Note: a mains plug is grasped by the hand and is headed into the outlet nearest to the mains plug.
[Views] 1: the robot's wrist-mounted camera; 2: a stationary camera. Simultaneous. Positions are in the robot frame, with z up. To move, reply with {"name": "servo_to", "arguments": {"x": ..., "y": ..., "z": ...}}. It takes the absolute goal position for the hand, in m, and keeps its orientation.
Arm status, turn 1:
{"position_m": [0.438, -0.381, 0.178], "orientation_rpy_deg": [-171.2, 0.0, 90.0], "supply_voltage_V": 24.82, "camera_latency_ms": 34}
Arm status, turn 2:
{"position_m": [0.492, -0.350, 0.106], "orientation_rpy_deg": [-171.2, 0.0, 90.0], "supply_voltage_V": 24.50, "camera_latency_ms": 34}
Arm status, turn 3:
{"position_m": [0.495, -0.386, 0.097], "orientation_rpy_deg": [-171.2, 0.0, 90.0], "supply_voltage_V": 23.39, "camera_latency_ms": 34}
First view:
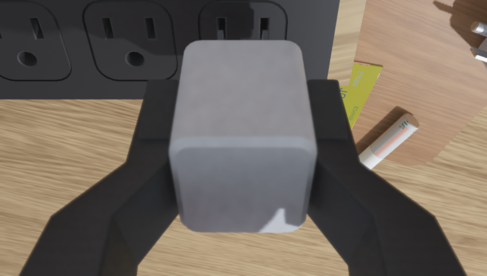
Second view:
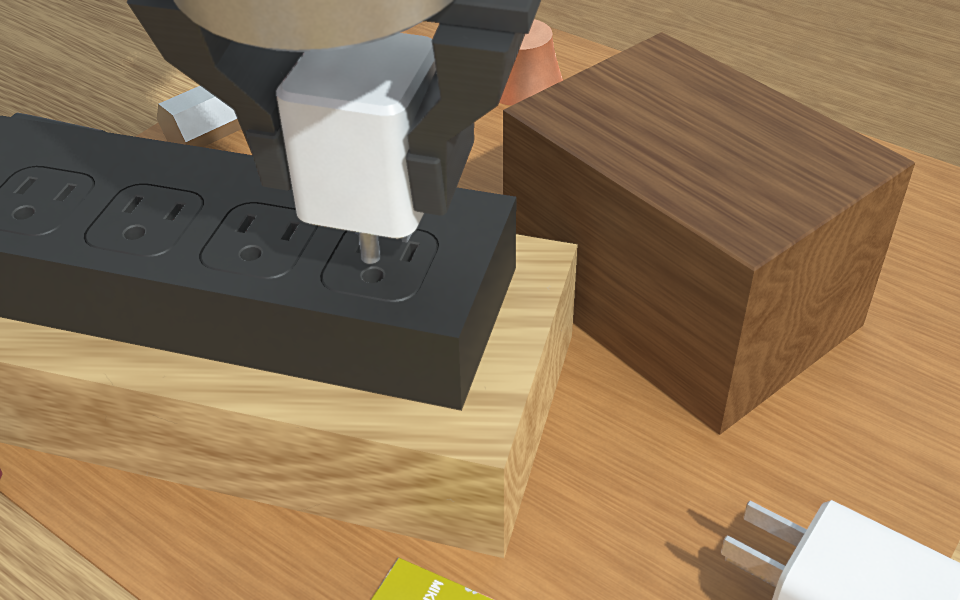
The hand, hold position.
{"name": "servo_to", "arguments": {"x": 0.495, "y": -0.386, "z": 0.097}}
